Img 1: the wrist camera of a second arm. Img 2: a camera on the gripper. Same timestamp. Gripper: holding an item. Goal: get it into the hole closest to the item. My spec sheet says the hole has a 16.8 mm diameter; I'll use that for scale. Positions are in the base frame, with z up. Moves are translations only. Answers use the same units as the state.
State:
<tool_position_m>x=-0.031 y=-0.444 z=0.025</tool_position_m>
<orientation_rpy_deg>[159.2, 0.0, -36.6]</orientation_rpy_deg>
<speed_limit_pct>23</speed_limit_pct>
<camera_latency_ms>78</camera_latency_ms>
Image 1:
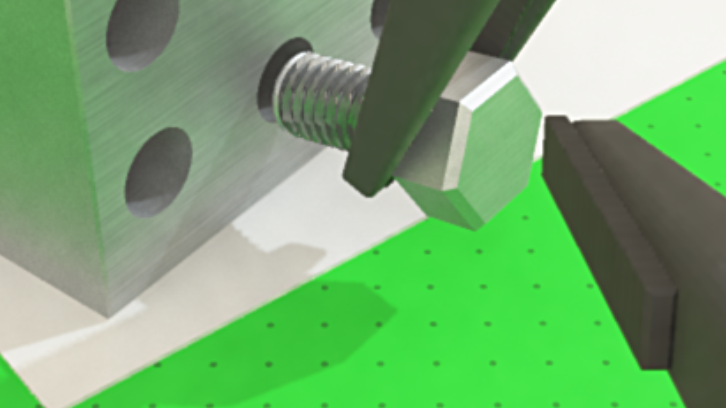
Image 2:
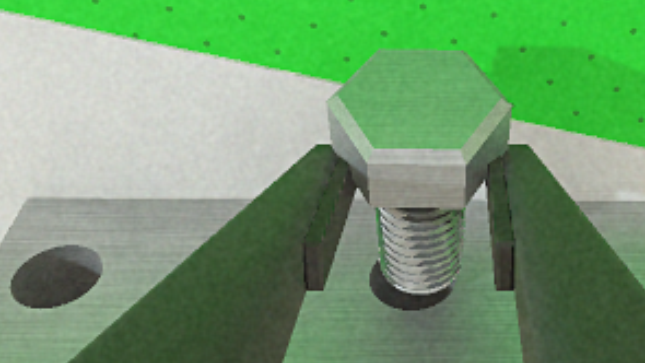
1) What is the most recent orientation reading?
[159.2, 0.0, -36.6]
